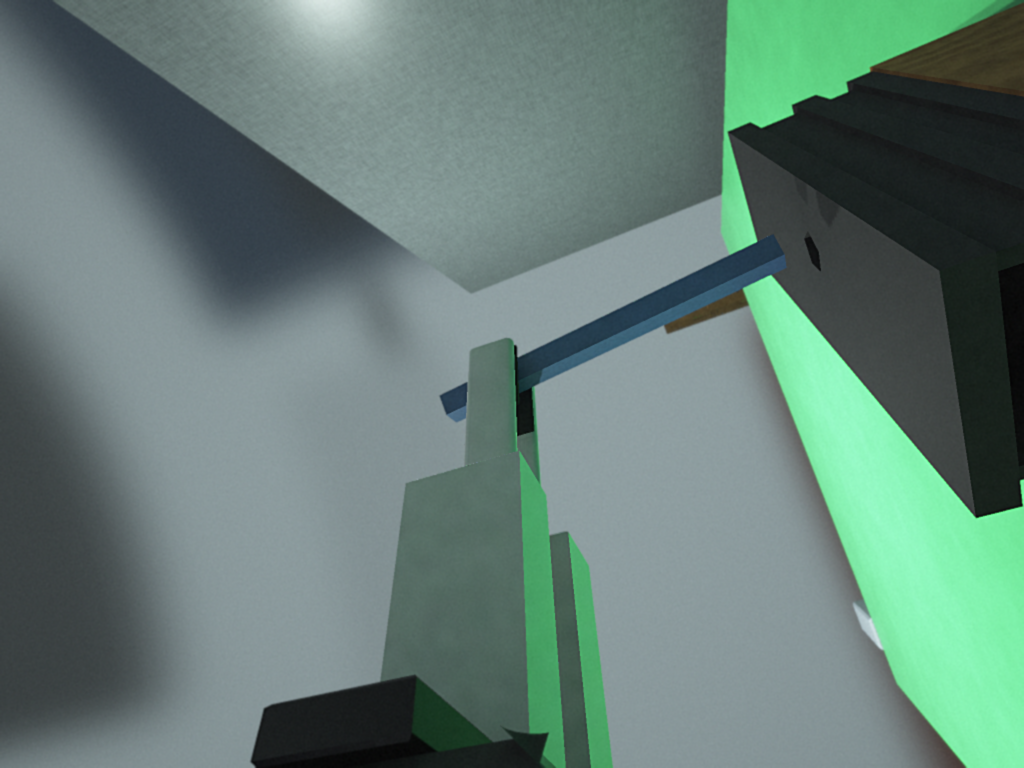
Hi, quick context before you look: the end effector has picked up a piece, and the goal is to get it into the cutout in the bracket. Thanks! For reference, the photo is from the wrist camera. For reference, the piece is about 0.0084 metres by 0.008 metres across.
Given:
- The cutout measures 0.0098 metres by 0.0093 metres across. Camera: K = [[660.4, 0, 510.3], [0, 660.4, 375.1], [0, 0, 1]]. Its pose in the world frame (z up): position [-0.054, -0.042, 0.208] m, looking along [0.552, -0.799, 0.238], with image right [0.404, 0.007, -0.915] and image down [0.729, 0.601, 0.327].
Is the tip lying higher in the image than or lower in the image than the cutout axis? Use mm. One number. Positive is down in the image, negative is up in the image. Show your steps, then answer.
Tip at [777, 249], cutout at [812, 251]
Gap along the axis ≈ 7.7 mm
Pushed straight in, it lands at [813, 236]
Its miss has a component of 13.6 px up in the image
Scale that way ≈ 4.53 px/mm
Offset = 13.6 / 4.53 = 3.0 mm
=> -3.0

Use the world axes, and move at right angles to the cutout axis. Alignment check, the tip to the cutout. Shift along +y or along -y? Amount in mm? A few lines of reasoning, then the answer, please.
Move down in the image ≈ 3.0 mm, along [0.84, 0.54, 0.00]
Move farther from the camera ≈ 5.4 mm, along [0.54, -0.84, 0.00]
y: 3.0 × 0.54 + 5.4 × -0.84 = -2.9 mm
=> -y, 2.9 mm

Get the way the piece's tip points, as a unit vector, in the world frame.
[-0.08, -0.06, -1.00]

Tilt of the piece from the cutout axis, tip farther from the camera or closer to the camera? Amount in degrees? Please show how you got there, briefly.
If it were straight, the piece would be seen about 80° from end-on
It's seen about 79° from end-on
Its tail end leans 80 - 79 = 1° closer to the camera, so its tip points farther from the camera
=> farther, 1°

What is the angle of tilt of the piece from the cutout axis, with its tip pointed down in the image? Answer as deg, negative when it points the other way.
-6

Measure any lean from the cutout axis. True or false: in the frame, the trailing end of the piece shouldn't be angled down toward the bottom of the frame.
True

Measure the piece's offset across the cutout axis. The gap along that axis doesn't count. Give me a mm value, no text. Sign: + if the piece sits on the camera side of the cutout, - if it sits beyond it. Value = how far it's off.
5.4

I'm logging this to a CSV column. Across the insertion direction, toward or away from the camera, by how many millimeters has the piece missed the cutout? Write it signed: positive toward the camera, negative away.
5.4

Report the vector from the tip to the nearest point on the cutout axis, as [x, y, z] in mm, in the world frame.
[5.4, -2.9, 0.0]

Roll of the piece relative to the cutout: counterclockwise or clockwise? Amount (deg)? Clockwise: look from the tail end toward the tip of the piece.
clockwise, 14°

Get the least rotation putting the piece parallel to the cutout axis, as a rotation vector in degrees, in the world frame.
[4, -4, 0]
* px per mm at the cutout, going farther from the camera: 1.1
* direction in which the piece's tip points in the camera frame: [0.88, -0.42, -0.23]
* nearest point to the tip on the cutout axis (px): [778, 264]
